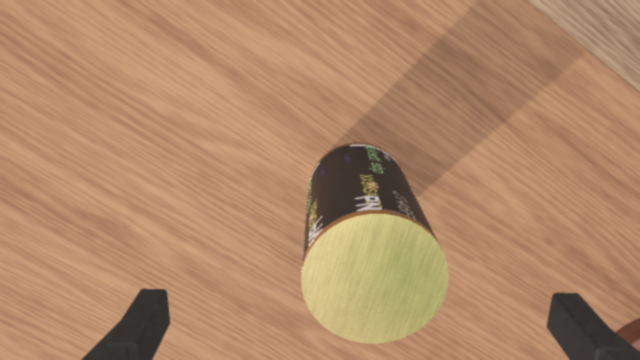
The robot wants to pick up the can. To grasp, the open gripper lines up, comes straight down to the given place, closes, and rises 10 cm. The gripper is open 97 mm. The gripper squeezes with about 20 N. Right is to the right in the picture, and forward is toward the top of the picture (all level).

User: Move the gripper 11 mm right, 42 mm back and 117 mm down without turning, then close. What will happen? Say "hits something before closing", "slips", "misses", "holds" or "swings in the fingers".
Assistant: holds
